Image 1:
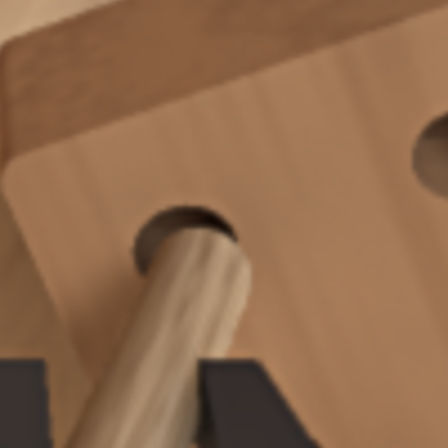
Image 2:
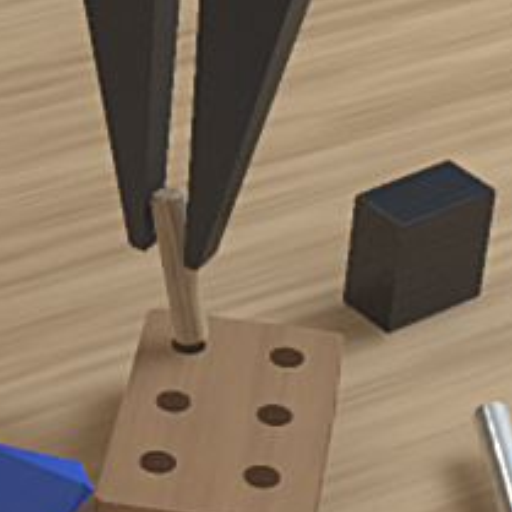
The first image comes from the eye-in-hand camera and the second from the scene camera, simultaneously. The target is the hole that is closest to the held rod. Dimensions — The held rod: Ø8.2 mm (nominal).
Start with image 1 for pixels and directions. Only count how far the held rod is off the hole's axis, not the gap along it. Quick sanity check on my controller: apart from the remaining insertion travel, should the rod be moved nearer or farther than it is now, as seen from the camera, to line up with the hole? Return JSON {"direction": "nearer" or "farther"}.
{"direction": "nearer"}

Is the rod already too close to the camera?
No

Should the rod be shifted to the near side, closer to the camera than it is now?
Yes

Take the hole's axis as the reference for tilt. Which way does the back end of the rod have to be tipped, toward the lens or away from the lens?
Away from the lens

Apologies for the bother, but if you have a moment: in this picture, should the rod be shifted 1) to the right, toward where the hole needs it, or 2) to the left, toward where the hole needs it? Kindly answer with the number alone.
2

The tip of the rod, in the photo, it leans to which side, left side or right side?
right

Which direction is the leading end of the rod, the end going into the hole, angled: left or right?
right
